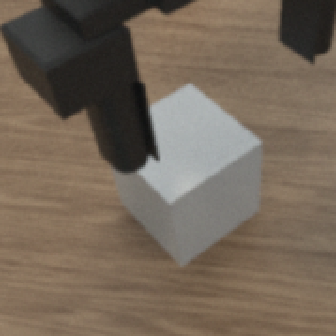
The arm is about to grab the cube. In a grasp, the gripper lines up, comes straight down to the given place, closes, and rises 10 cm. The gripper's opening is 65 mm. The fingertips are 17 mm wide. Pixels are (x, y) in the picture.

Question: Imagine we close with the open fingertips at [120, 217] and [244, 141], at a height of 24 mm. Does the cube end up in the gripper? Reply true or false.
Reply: true
